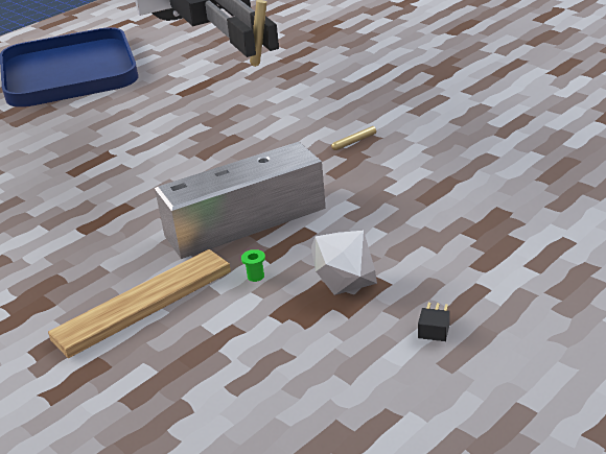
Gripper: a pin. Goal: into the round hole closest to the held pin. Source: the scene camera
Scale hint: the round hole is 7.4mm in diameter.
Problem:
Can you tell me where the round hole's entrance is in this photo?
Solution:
[263, 159]
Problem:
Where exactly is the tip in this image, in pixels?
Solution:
[254, 66]
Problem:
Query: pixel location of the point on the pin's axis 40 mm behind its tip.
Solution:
[261, 4]
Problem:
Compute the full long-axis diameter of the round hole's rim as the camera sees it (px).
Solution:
11 px
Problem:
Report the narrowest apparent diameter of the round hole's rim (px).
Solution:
5 px
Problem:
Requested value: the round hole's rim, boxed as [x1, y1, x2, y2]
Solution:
[258, 157, 268, 162]
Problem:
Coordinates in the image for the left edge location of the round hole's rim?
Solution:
[258, 160]
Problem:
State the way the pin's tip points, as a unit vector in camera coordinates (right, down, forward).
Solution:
[-0.14, 0.87, 0.46]
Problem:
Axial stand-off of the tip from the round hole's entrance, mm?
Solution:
72.0 mm
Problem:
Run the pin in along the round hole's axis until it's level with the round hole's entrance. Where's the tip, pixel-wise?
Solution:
[266, 162]
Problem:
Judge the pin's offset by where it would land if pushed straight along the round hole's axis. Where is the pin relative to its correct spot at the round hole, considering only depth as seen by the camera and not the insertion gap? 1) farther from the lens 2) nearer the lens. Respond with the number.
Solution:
2
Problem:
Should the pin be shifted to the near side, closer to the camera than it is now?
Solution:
No
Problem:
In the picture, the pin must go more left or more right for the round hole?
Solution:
More left
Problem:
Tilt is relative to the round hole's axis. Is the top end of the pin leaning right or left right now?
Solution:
Right
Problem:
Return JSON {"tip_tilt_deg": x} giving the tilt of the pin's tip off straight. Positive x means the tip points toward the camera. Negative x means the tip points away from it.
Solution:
{"tip_tilt_deg": 6}
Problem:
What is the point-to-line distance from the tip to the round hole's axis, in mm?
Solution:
5.3 mm
